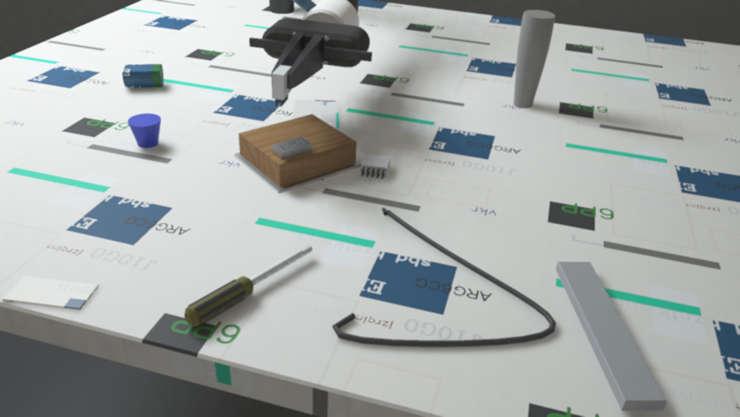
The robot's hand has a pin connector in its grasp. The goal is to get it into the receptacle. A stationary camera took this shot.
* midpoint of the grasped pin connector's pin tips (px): (281, 102)
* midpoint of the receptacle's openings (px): (291, 144)
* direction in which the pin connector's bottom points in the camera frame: [-0.07, 0.86, 0.50]
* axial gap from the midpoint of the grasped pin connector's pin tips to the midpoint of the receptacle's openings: 38 mm
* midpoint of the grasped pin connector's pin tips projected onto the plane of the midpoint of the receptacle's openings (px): (282, 138)
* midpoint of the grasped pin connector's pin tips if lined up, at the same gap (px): (291, 108)
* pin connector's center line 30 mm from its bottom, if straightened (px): (280, 72)
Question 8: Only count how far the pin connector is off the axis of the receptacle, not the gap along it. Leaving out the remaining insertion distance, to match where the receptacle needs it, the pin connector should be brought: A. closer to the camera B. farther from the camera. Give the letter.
A
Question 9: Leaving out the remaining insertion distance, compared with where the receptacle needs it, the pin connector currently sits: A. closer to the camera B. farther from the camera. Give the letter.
B
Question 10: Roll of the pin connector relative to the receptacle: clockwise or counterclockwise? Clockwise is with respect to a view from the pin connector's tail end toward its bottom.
counterclockwise
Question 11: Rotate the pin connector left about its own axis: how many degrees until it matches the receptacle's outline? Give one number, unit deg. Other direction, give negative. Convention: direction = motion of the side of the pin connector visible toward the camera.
42
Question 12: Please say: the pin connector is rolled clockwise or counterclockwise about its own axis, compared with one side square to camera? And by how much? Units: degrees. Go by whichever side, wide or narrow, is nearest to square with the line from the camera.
clockwise, 17 degrees
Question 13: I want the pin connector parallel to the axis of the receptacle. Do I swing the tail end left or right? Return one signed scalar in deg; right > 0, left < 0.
-2
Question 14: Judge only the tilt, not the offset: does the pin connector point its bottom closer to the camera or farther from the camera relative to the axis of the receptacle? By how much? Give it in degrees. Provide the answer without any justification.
closer, 2 degrees
